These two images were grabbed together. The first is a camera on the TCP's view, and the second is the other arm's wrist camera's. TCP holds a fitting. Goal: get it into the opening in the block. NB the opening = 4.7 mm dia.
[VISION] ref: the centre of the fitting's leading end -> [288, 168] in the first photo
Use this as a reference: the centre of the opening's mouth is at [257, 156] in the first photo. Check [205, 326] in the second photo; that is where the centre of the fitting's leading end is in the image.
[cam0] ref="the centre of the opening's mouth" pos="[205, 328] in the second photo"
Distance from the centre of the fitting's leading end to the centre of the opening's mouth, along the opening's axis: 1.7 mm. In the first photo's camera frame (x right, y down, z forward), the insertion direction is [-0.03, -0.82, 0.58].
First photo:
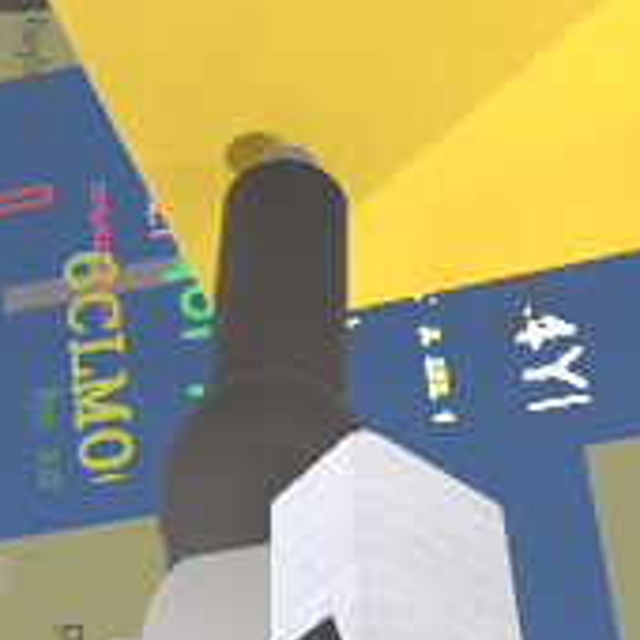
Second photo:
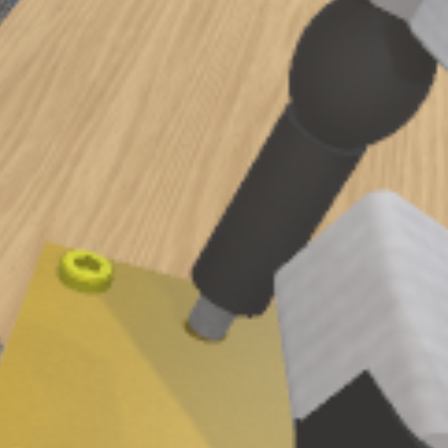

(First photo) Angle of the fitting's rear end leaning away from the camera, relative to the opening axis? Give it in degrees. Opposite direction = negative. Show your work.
Tip at [288, 168]
30 mm back along its center line: [271, 455]
If it were straight, that would be at [305, 514]
The difference has a component of 51.2 px toward the camera
At about 8.79 px/mm, that's 51.2 / 8.79 = 5.8 mm
Its rear end leans asin(5.8 / 30) = 11° that way, so its tip points away from the camera
Final answer: -11
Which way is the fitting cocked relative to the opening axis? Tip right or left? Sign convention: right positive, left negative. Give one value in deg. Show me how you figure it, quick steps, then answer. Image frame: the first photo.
Tip at [288, 168]
30 mm back along its center line: [271, 455]
If it were straight, that would be at [305, 514]
The difference has a component of 31.1 px left
At about 16.28 px/mm, that's 31.1 / 16.28 = 1.9 mm
Its rear end leans asin(1.9 / 30) = 4° that way, so its tip points right
Final answer: 4
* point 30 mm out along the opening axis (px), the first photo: [269, 496]
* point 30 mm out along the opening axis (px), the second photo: [283, 81]
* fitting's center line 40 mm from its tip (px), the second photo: [399, 6]
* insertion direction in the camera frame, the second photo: [-0.21, 0.80, 0.57]
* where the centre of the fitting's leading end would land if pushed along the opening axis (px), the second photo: [201, 339]
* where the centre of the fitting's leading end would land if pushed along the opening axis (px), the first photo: [287, 151]
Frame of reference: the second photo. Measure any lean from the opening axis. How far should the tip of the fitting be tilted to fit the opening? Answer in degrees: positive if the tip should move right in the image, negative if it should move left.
+12°
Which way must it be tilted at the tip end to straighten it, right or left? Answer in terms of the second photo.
right
